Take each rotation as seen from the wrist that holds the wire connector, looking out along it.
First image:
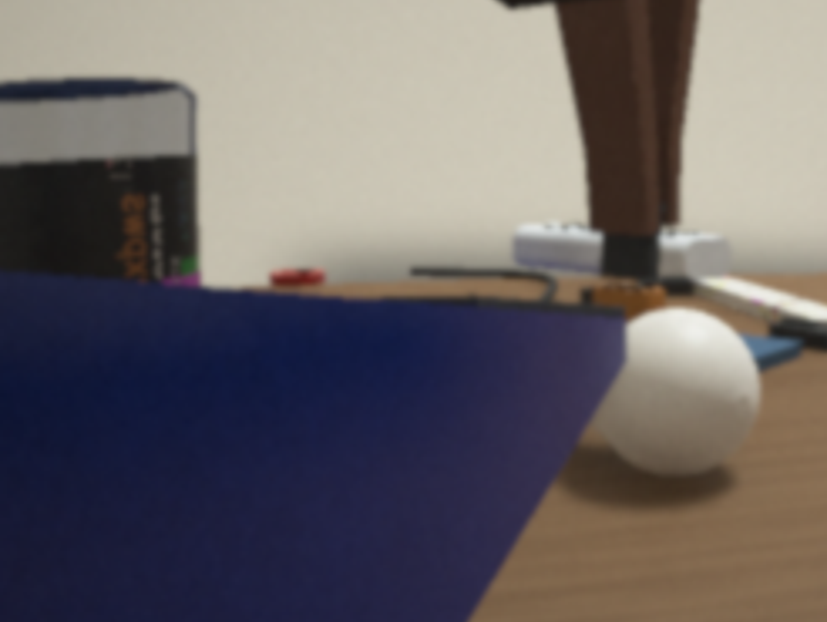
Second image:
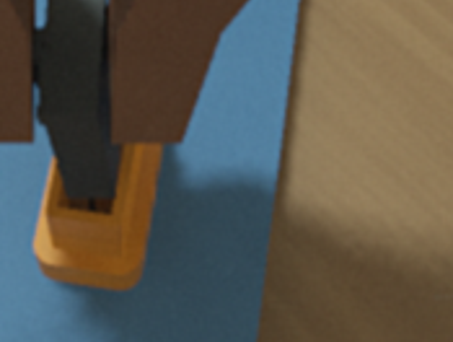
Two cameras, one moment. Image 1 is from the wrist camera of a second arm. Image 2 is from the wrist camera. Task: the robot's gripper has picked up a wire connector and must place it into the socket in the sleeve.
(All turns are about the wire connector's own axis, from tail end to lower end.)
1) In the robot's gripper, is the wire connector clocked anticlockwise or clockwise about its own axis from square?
Clockwise
